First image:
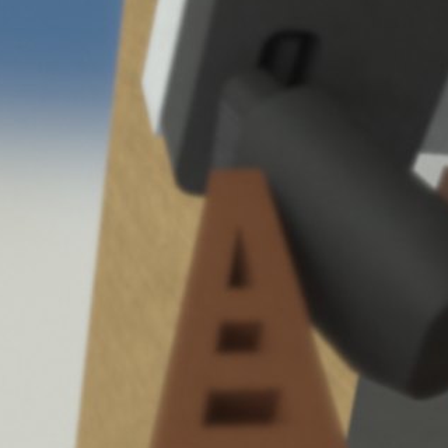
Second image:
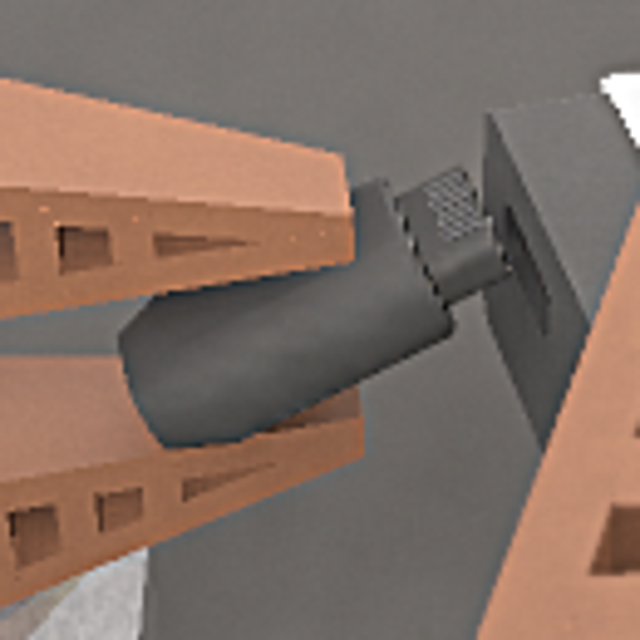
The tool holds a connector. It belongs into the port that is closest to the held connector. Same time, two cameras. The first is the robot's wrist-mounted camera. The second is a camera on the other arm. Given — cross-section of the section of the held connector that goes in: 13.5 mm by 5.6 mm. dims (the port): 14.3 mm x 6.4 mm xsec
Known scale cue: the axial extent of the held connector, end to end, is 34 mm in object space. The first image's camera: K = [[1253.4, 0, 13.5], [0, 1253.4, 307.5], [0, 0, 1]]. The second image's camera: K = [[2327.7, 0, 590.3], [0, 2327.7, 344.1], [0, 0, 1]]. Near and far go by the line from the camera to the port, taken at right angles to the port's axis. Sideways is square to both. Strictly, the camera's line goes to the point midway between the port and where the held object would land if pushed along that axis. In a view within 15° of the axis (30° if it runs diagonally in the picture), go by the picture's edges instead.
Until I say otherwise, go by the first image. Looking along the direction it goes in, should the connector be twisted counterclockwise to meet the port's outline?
No.

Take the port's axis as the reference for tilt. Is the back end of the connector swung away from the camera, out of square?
Yes

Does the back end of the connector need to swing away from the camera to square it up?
No

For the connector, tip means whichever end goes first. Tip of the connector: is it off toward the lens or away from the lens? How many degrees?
Toward the lens, 11°

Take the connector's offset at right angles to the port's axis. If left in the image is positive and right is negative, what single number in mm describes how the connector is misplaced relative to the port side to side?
+5.1 mm

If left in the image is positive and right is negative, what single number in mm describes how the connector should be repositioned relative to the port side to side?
-5.1 mm

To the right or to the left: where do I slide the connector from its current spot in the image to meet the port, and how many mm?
To the right, 5.1 mm

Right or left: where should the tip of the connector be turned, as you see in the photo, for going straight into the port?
right

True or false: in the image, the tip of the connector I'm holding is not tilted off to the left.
False

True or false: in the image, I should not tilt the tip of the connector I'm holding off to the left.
True
